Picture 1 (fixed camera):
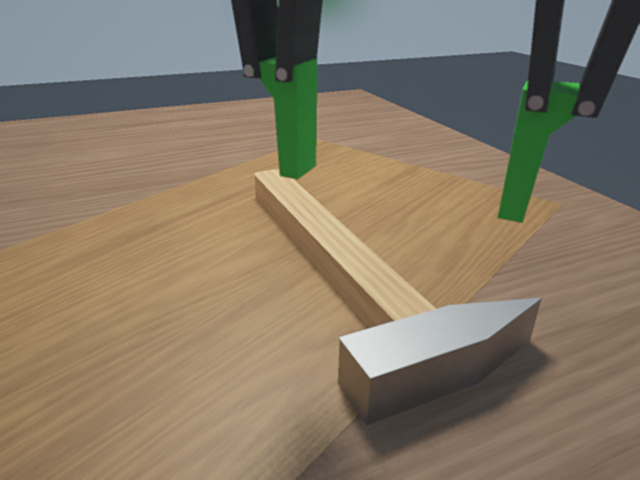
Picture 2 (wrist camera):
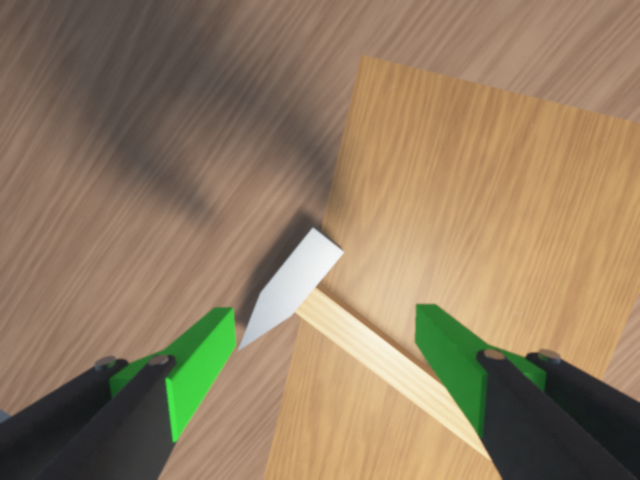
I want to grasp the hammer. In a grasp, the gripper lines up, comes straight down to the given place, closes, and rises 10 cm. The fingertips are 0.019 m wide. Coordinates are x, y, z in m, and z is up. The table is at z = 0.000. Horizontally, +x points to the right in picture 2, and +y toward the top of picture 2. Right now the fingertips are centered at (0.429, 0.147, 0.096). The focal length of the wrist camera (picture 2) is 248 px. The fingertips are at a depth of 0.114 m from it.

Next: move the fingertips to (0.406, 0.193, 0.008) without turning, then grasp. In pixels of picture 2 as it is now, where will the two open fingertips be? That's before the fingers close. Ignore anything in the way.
(242, 217) and (347, 215)

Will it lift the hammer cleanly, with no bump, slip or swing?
No
